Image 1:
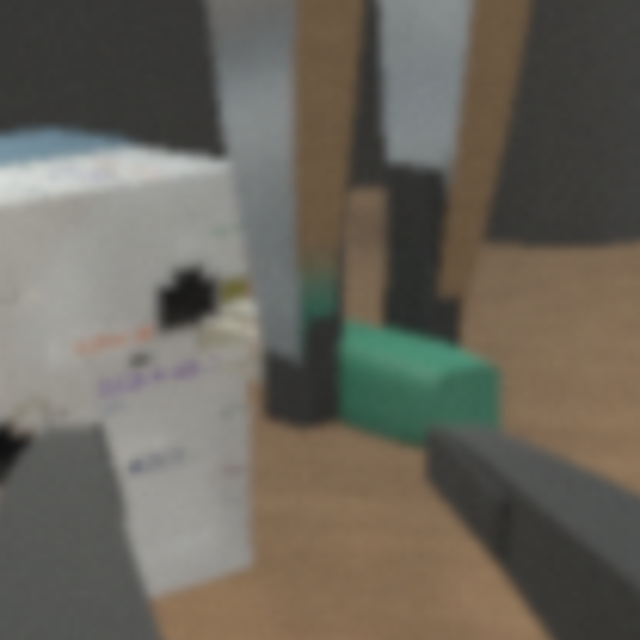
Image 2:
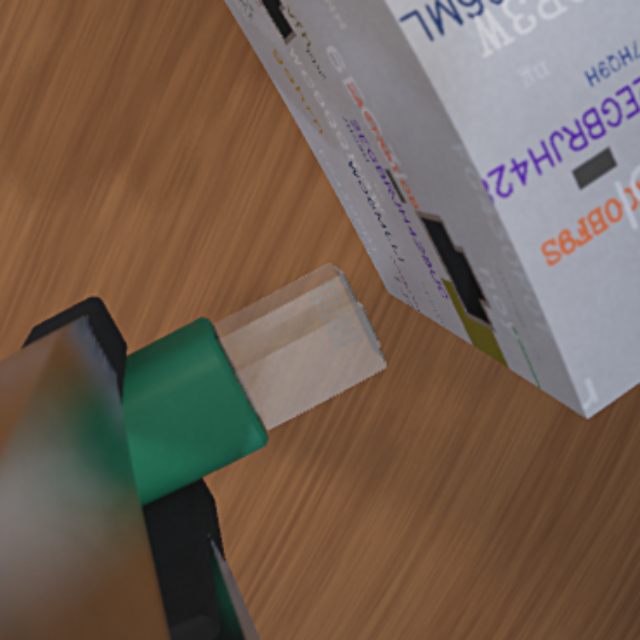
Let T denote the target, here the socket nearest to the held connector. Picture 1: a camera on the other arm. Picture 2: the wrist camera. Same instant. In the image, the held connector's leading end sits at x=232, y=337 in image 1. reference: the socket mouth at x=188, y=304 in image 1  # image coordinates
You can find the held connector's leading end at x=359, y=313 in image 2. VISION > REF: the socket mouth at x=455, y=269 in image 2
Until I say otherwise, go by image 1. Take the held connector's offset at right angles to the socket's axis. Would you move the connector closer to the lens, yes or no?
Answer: Yes
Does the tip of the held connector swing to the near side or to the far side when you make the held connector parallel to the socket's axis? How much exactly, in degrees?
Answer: Near side, 2°
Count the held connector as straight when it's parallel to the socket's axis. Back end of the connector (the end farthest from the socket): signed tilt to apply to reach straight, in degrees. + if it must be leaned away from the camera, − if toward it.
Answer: 2°
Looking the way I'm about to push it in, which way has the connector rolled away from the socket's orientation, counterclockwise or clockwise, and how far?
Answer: Clockwise, 2°.
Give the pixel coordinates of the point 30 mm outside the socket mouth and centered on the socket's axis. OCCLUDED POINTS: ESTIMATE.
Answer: x=318, y=338
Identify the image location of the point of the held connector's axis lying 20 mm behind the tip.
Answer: x=318, y=363
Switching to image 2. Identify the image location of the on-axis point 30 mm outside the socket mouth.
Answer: x=213, y=411
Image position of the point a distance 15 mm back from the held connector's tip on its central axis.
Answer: x=238, y=377
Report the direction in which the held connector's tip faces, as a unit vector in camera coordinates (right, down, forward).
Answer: [0.88, -0.47, -0.10]
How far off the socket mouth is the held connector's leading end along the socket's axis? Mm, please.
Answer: 11 mm
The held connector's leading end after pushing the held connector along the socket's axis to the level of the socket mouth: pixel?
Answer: x=443, y=262
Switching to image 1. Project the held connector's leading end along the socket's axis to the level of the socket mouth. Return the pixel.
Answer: x=187, y=325
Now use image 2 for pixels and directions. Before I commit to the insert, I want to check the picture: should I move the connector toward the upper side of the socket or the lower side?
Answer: Move it toward the lower side in the picture.
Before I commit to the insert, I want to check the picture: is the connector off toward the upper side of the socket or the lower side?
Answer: It's off toward the upper side in the picture.
